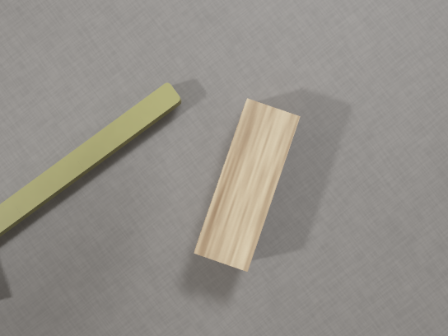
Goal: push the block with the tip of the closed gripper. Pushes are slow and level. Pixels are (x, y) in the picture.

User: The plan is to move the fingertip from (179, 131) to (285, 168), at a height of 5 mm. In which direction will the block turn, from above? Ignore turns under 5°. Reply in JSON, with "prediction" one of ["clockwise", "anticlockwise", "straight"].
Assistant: {"prediction": "clockwise"}
